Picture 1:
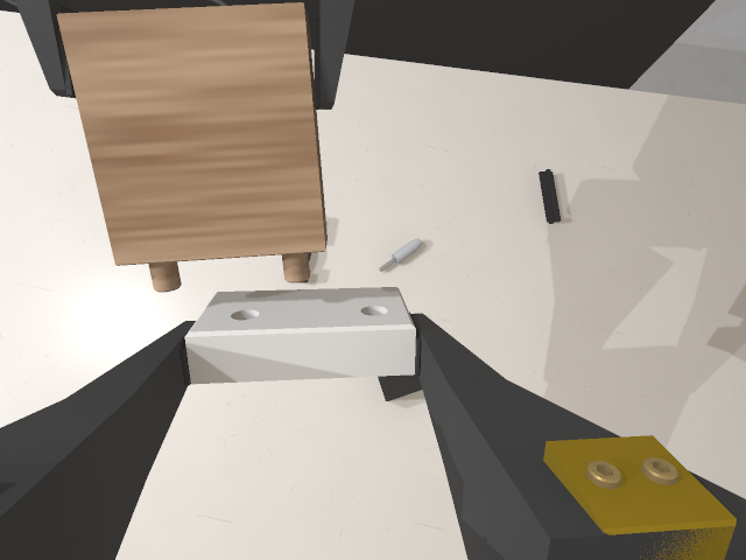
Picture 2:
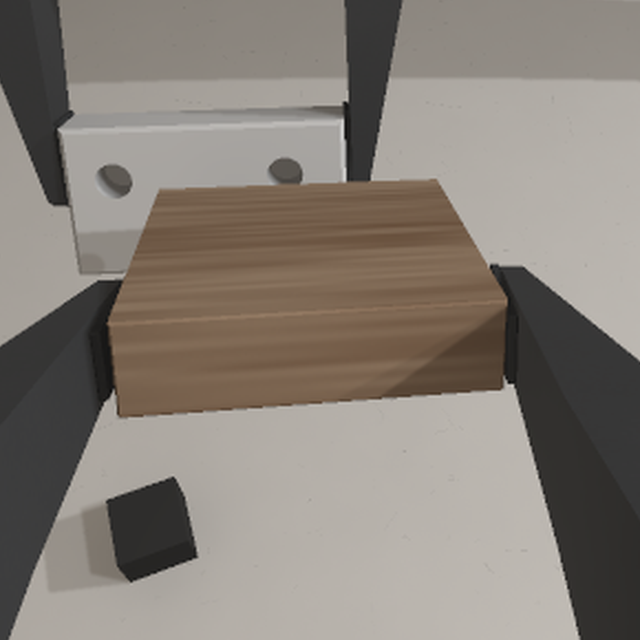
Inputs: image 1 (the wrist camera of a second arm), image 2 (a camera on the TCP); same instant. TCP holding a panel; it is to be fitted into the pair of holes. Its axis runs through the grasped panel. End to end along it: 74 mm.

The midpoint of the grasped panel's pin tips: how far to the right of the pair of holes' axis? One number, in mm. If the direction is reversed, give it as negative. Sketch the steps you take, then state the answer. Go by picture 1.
Tip at [233, 284], pair of holes at [310, 312]
Gap along the axis ≈ 8.6 mm
Pushed straight in, it lands at [235, 310]
Its miss has a component of 74.2 px to the left
Scale that way ≈ 3.27 px/mm
Offset = 74.2 / 3.27 = 22.7 mm
Answer: -22.7
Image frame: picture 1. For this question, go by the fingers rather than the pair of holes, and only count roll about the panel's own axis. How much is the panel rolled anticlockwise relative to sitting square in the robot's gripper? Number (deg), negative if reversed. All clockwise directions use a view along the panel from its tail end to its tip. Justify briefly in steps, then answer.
Across its tip, its midline runs from [155, 289] to [309, 278]
Square in the fingers, that would run from [154, 290] to [309, 278]
So it's rolled about 1° clockwise
Answer: -1
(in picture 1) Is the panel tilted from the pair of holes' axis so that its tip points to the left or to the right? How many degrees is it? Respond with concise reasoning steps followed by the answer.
Tip at [233, 284]
50 mm back along its center line: [206, 112]
If it were straight, that would be at [216, 112]
The difference has a component of 10.0 px to the left
At about 3.79 px/mm, that's 10.0 / 3.79 = 2.6 mm
Its tail end leans asin(2.6 / 50) = 3° that way, so its tip points to the right
Answer: 3 degrees right
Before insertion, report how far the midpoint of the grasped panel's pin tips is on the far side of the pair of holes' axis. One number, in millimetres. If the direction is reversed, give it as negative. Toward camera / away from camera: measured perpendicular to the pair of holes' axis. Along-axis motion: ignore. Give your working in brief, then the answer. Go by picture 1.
Picture 1: tip at [233, 284], pair of holes at [310, 312]
Picture 2: tip at [300, 203], pair of holes at [200, 178]
Let g be the gap along the axis, d the offset away from picture 1's camera, and s the offset to the right in picture 1
s ≈ -22.7 mm
In picture 1 it looks 10.1 mm out along the axis: 0.93 g + 0.37 d + 0.03 s = 10.1
In picture 2 it looks -3.6 mm out along the axis: 0.33 g + 0.77 d + 0.54 s = -3.6
Solving: g = 8.6 mm, d = 7.6 mm
Answer: 7.6
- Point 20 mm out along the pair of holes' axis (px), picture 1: [307, 250]
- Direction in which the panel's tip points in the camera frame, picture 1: [0.05, 0.95, 0.31]
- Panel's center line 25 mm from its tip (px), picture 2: [304, 242]
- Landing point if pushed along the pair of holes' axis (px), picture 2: [301, 191]
